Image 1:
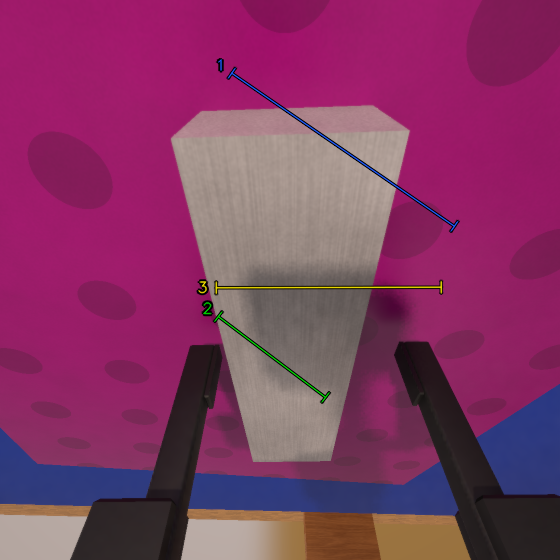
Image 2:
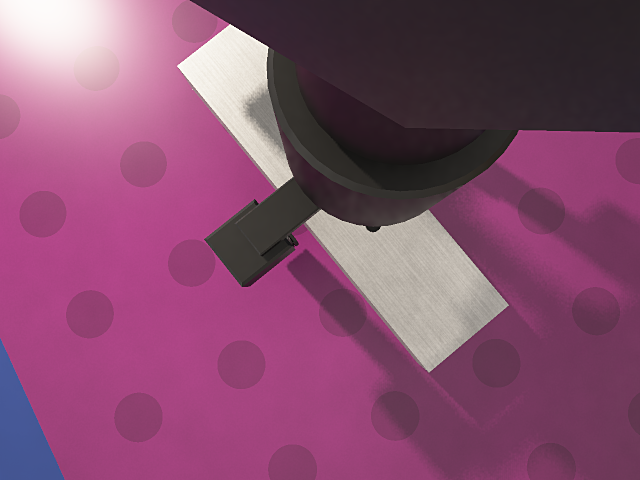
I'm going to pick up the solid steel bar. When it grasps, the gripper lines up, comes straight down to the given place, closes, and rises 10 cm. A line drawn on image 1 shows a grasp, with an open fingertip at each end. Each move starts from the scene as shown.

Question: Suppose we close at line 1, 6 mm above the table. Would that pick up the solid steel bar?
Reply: No.

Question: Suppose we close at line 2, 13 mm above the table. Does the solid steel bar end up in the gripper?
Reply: No.
